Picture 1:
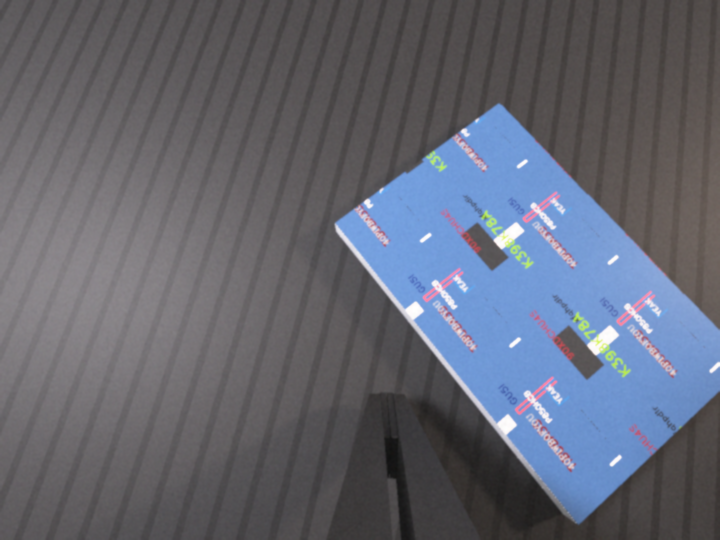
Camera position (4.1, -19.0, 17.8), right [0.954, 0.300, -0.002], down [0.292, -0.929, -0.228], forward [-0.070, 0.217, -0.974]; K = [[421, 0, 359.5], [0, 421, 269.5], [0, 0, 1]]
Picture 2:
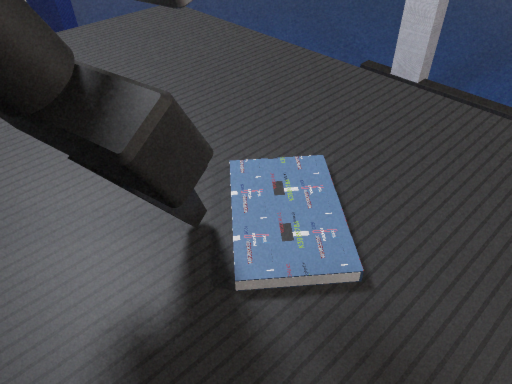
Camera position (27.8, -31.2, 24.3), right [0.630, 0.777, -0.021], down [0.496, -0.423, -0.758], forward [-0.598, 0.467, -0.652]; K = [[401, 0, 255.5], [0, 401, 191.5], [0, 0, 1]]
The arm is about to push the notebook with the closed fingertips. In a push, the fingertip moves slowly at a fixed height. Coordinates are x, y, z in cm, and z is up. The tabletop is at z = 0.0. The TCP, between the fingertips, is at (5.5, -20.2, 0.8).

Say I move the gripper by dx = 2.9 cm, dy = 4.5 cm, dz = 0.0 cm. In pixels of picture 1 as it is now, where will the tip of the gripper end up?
(486, 322)

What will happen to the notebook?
It slides along with almost no turn.

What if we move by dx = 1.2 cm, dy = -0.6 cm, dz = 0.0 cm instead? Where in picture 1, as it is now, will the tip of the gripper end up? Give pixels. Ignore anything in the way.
(411, 437)
